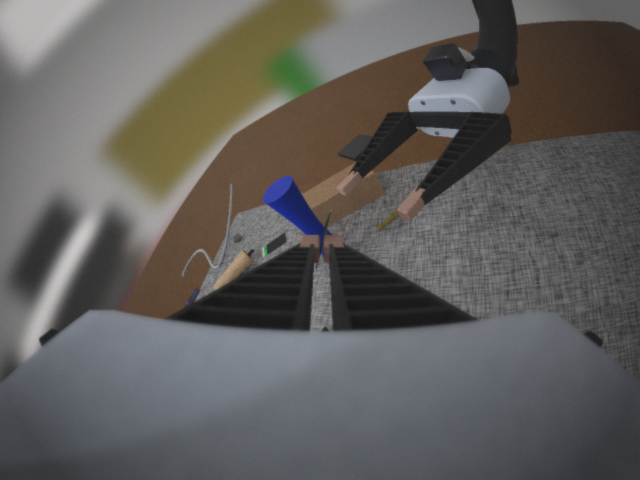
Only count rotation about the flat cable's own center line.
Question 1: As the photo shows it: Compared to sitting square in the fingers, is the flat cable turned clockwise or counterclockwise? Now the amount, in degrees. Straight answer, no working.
clockwise, 12°
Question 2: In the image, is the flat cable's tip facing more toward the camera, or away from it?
away
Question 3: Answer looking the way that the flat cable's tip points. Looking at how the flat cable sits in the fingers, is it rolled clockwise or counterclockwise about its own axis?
clockwise
